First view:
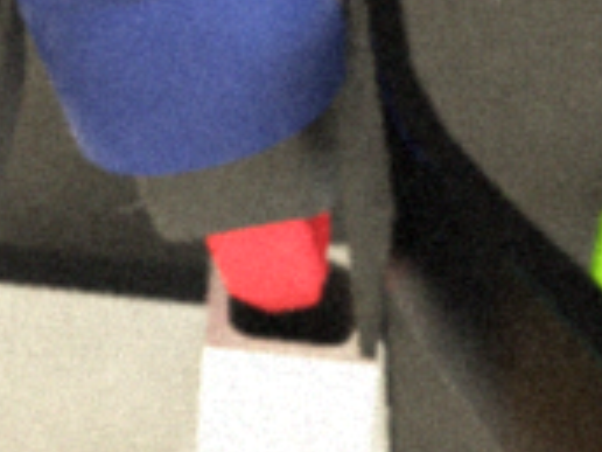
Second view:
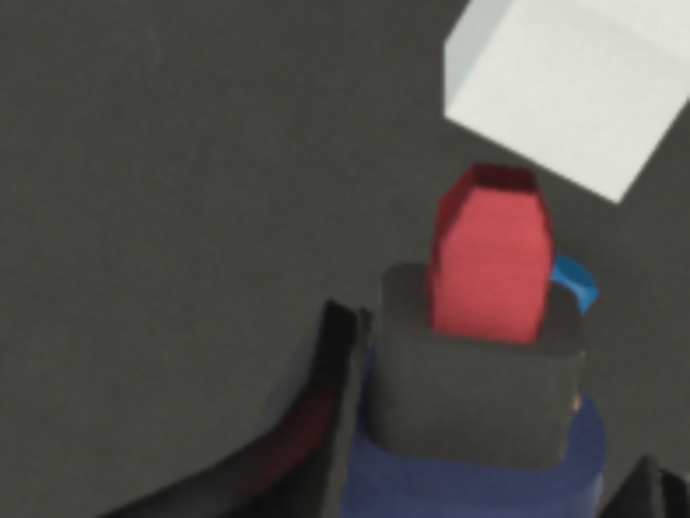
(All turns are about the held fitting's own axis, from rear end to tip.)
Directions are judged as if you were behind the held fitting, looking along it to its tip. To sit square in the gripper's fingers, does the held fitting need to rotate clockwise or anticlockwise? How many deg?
5° anticlockwise
